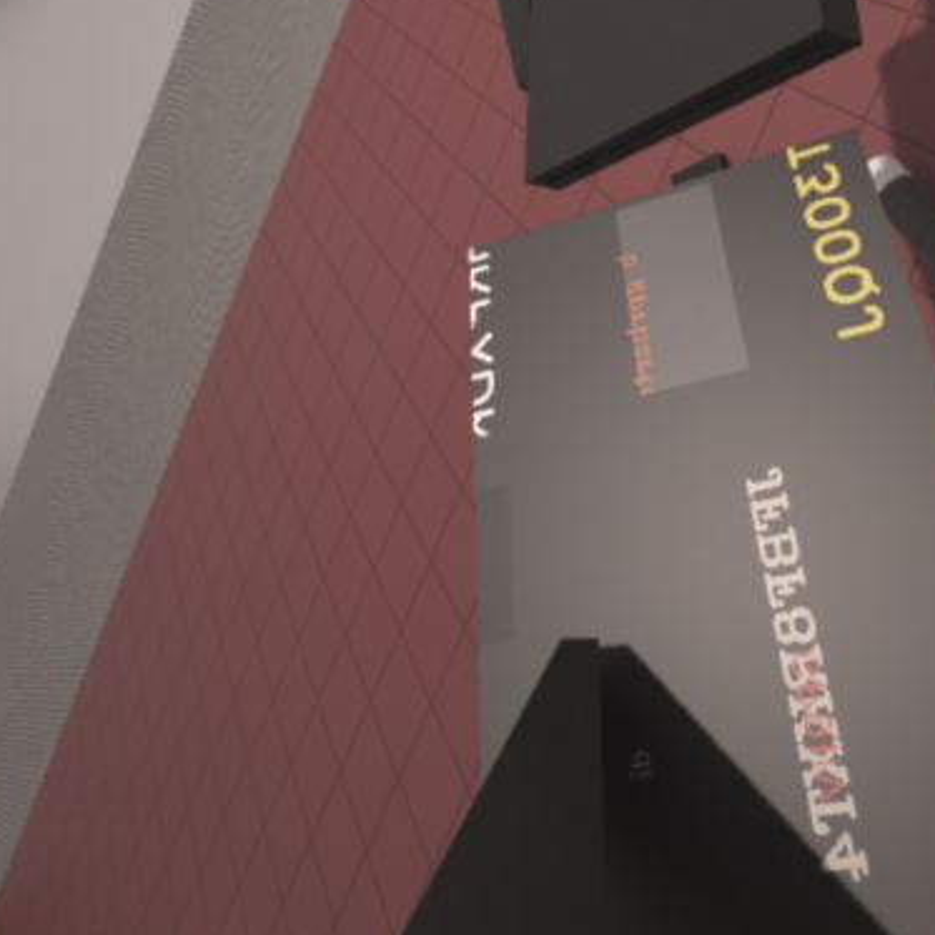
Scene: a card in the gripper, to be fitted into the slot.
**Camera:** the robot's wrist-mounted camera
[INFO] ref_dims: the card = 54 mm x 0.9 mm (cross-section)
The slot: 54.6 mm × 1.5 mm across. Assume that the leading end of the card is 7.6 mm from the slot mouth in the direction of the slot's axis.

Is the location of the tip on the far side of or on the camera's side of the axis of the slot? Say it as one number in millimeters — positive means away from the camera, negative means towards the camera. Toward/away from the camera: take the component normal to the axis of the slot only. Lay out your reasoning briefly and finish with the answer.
Tip at (652, 192), slot at (664, 125)
Gap along the axis ≈ 7.6 mm
Pushed straight in, it lands at (651, 138)
Its miss has a component of 12.5 px away from the camera
Scale that way ≈ 2.9 px/mm
Offset = 12.5 / 2.9 = 4.3 mm
Answer: 4.3

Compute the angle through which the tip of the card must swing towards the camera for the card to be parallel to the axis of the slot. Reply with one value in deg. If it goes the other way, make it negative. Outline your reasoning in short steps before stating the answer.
If it were straight, the card would be seen about 71° from end-on
It's seen about 61° from end-on
Its tail end leans 71 - 61 = 10° towards the camera, so its tip points away from the camera
Answer: 10

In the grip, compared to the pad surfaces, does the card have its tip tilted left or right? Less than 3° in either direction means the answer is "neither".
left

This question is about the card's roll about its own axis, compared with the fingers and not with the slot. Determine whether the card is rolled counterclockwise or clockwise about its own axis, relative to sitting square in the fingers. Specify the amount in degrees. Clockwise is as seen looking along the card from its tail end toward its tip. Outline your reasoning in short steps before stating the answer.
Across its tip, its midline runs from (480, 247) to (844, 132)
Square in the fingers, that would run from (454, 210) to (843, 175)
So it's rolled about 25° counterclockwise
Answer: counterclockwise, 25°

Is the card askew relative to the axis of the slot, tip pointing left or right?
left

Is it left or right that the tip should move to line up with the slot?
right

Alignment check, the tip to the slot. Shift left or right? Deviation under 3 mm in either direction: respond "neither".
neither

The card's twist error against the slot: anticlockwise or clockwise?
The twist error is clockwise.

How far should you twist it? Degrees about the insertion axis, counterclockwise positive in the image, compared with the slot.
+31
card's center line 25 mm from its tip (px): (684, 386)
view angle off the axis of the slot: 67°
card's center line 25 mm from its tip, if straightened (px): (657, 396)
